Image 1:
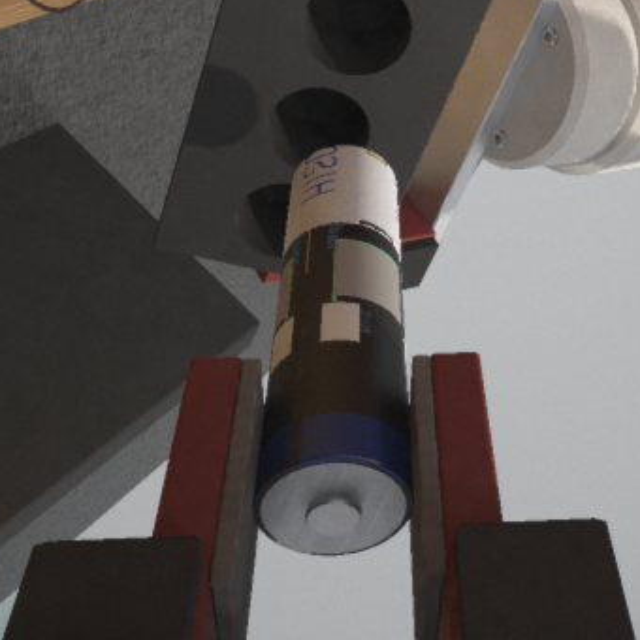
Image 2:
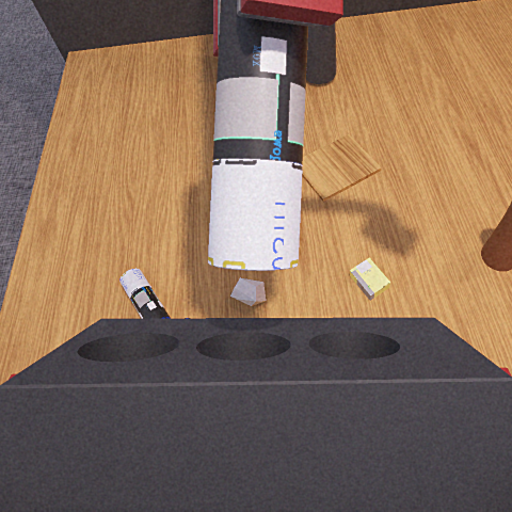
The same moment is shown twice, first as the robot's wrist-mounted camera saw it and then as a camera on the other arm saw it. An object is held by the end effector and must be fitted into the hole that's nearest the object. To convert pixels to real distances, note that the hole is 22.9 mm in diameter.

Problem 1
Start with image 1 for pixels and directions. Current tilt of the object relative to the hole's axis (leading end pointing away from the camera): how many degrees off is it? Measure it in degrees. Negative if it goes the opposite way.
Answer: 2
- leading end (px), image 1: (344, 187)
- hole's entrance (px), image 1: (318, 131)
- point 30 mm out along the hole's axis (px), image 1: (311, 220)
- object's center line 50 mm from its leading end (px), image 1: (338, 386)
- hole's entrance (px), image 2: (244, 344)
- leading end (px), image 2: (253, 264)
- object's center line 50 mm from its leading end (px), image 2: (263, 54)
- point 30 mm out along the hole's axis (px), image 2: (246, 223)
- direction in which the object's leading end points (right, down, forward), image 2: [-0.04, 1.00, -0.03]
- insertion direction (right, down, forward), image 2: [-0.02, 1.00, -0.02]
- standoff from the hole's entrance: 2.0 cm
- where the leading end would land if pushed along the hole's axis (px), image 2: (252, 352)
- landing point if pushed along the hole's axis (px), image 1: (346, 130)
